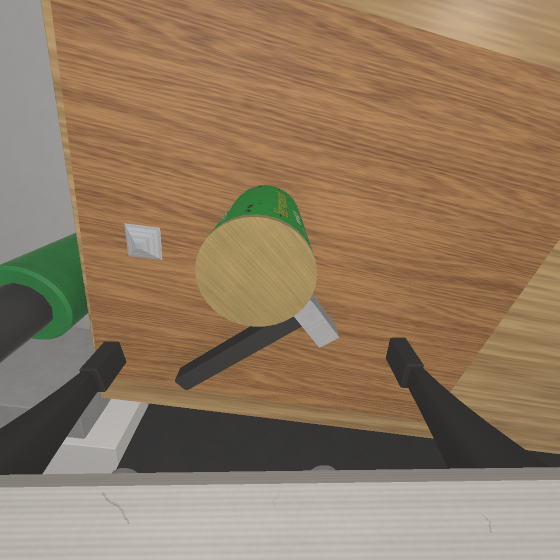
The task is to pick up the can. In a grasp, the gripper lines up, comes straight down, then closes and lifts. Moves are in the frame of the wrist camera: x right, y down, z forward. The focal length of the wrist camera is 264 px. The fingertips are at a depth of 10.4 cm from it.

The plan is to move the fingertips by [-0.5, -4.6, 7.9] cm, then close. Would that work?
Yes.

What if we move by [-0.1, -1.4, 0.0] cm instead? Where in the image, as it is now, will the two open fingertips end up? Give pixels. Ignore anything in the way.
[122, 316] and [385, 312]

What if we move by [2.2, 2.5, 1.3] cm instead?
[190, 400] and [425, 397]

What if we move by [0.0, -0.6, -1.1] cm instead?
[106, 342] and [399, 338]

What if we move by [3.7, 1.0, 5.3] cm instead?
[238, 344] and [412, 341]
